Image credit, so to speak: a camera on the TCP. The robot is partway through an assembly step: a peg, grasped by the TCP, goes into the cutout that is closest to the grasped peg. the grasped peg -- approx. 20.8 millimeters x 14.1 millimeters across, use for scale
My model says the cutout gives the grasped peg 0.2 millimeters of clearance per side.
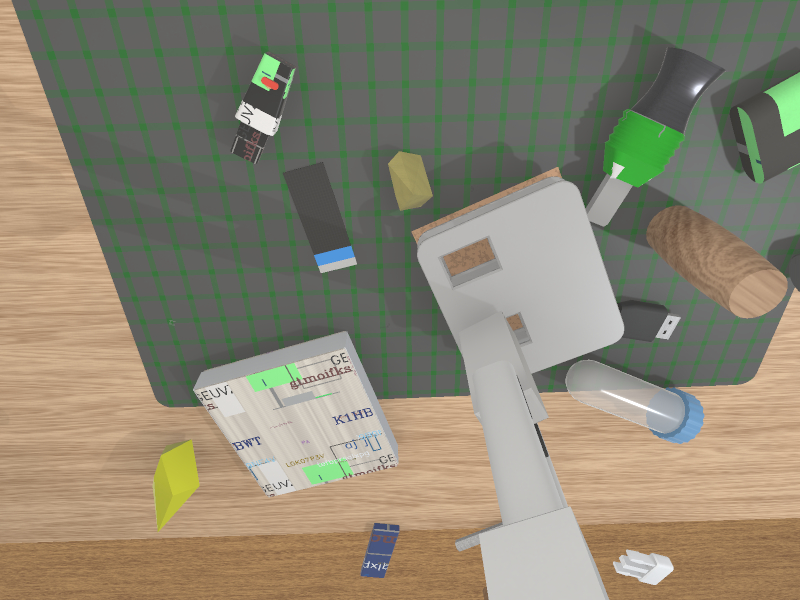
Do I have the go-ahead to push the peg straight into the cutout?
Not yet. Tilt the peg's back end 4.9° closer to the camera, pivoting on its leading end. Turn it 6.4° clockwise, as seen from its back end. Shift the peg 5.7 mm right and 4.6 mm farther from the camera. Then guide it straight in.

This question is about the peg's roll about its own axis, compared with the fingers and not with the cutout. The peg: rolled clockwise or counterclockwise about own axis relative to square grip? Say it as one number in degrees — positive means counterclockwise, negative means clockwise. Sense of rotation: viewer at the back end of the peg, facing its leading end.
6.4

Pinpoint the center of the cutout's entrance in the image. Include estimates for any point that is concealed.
(501, 336)

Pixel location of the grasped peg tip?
(486, 332)

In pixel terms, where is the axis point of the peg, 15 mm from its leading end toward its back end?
(491, 350)

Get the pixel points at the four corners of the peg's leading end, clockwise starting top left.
(461, 331), (499, 312), (511, 333), (474, 351)

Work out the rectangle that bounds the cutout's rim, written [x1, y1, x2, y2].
[473, 314, 530, 358]

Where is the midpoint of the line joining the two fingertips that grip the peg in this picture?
(505, 400)

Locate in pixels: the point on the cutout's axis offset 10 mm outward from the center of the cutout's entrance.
(505, 346)

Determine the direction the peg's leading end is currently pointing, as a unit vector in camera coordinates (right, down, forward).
[0.01, -0.43, 0.90]

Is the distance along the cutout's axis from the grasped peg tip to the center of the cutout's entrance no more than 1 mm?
yes

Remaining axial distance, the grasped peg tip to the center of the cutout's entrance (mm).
0.8 mm

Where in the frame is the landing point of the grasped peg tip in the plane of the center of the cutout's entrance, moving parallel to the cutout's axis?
(486, 331)
